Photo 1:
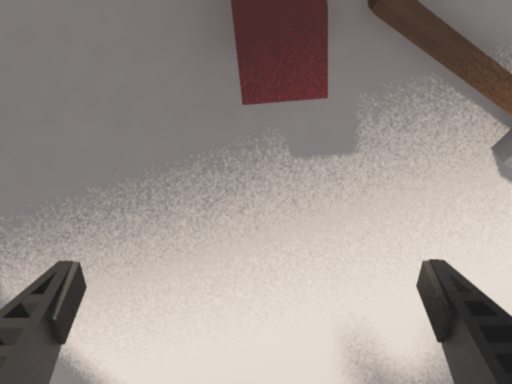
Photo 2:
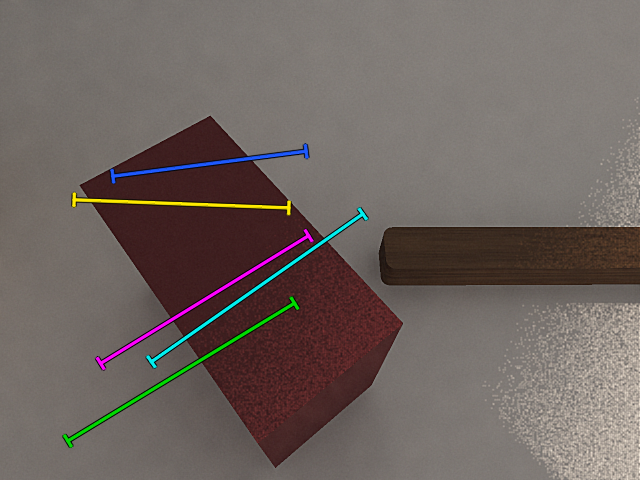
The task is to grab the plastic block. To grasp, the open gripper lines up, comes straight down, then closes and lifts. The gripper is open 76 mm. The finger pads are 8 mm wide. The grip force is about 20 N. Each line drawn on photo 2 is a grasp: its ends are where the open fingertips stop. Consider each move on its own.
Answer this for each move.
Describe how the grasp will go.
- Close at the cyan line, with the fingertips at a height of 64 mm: It's held firmly, and lifts cleanly.
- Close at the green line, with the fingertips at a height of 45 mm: A finger hits the plastic block on the way in.
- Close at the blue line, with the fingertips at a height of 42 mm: It slips out as the fingers close.
